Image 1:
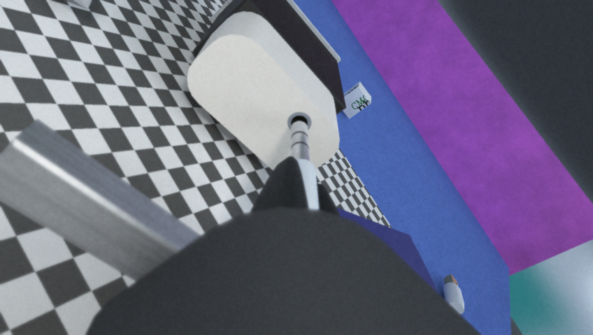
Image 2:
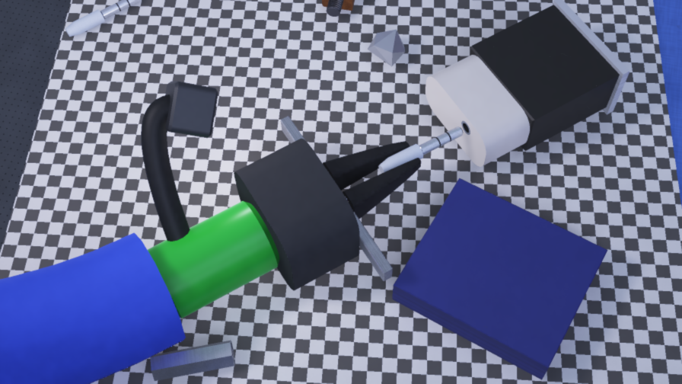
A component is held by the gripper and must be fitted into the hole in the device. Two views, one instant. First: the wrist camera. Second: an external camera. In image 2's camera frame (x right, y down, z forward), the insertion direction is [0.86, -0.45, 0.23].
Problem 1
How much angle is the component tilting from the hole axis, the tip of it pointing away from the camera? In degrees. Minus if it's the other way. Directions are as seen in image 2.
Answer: 2

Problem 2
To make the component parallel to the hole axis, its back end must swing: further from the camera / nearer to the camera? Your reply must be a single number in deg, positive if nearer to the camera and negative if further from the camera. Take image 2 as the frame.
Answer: -2
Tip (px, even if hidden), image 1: (299, 127)
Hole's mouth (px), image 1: (299, 122)
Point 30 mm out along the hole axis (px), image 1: (298, 167)
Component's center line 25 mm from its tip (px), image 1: (300, 162)
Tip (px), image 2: (460, 130)
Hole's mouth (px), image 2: (465, 127)
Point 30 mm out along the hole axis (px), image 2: (424, 149)
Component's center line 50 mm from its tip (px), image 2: (390, 165)
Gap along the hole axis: 0.4 cm
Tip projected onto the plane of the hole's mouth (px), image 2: (465, 127)
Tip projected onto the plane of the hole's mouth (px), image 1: (299, 122)

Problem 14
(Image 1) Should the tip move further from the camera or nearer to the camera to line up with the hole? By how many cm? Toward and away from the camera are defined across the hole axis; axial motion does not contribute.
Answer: 0.0 cm
